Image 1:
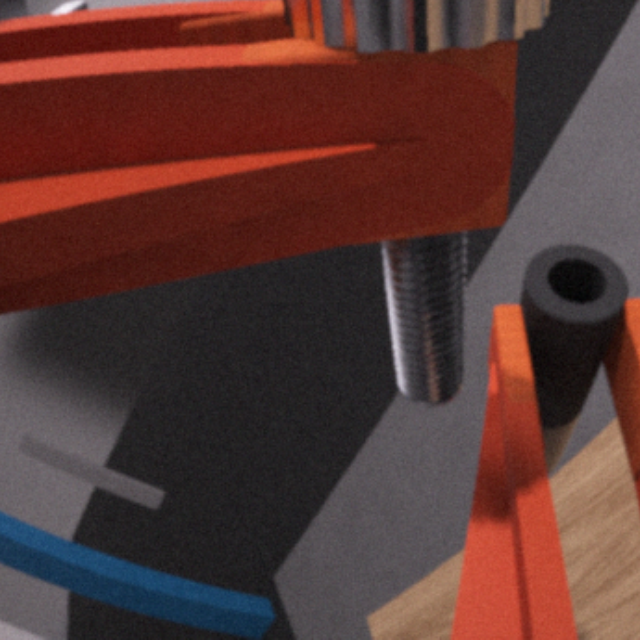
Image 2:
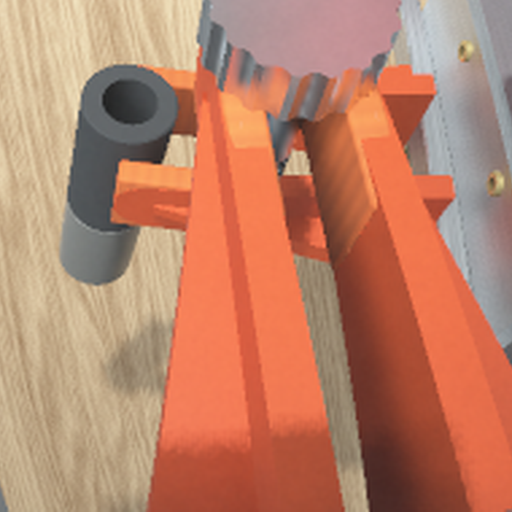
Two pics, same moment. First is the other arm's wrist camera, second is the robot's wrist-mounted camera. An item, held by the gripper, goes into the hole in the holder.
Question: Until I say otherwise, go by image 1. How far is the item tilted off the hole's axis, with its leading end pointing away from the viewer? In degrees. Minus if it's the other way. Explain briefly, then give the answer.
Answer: Leading end at [430, 381]
50 mm back along its center line: [417, 58]
If it were straight, that would be at [428, 76]
The difference has a component of 19.6 px away from the viewer
At about 5.33 px/mm, that's 19.6 / 5.33 = 3.7 mm
Its tail end leans asin(3.7 / 50) = 4° that way, so its leading end points toward the viewer
Final answer: -4
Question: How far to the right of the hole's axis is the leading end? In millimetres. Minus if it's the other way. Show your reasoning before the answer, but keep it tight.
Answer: Leading end at [430, 381], hole at [577, 280]
Gap along the axis ≈ 0.5 mm
Pushed straight in, it lands at [430, 383]
Its miss has a component of 127.2 px to the left
Scale that way ≈ 6.05 px/mm
Offset = 127.2 / 6.05 = 21.0 mm
Final answer: -21.0
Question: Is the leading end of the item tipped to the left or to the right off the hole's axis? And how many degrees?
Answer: Right, 2°
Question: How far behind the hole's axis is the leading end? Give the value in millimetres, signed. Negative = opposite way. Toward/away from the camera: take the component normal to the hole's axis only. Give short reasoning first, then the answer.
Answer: Image 1: leading end at [430, 381], hole at [577, 280]
Image 2: leading end at [229, 233], hole at [130, 101]
Let g be the gap along the axis, d the offset away from image 1's camera, and s the offset to the right in image 1
s ≈ -21.0 mm
In image 1 it looks -20.6 mm out along the axis: 0.69 g + 0.71 d + 0.11 s = -20.6
In image 2 it looks 22.4 mm across the axis (right is positive): -0.99 d + 0.16 s = 22.4
Solving: g = 0.3 mm, d = -26.0 mm
Final answer: -26.0
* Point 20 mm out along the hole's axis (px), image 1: [599, 194]
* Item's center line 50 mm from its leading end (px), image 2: [284, 66]
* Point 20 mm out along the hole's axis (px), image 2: [144, 37]
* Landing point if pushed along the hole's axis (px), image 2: [228, 234]
